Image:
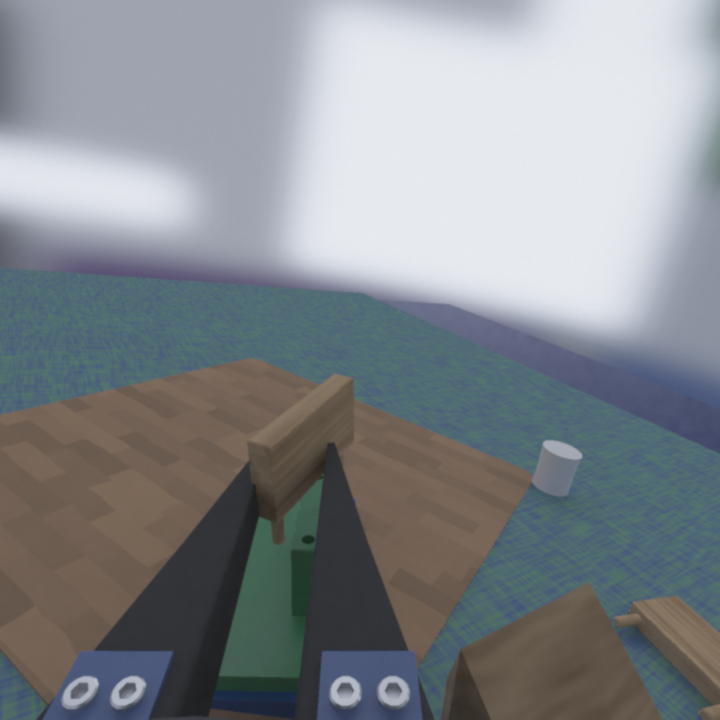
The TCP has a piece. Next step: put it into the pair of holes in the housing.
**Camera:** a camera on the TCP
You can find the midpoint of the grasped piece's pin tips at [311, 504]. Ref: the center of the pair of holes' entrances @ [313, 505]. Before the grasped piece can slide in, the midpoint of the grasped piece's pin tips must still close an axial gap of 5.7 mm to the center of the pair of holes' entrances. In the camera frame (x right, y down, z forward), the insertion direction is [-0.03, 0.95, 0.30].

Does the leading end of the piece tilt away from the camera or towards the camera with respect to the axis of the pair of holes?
away

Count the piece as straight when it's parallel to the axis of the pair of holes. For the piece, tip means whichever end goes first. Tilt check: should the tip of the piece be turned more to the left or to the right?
left

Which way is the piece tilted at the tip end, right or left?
Right

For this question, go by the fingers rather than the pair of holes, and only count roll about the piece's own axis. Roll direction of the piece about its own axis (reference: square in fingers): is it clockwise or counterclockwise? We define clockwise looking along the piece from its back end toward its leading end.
clockwise

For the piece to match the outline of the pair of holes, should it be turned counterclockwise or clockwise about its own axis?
counterclockwise

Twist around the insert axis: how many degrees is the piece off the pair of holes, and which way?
27°, clockwise

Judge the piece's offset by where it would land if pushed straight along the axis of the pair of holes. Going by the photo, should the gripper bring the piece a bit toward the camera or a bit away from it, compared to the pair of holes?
A bit away from the camera, 8.1 mm.

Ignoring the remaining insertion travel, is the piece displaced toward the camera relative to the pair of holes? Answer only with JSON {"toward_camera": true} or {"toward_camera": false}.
{"toward_camera": true}
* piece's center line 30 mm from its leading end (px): [307, 430]
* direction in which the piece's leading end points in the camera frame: [0.00, 0.92, 0.40]
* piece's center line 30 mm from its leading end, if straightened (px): [311, 426]
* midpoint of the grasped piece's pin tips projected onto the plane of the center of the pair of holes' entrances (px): [311, 518]
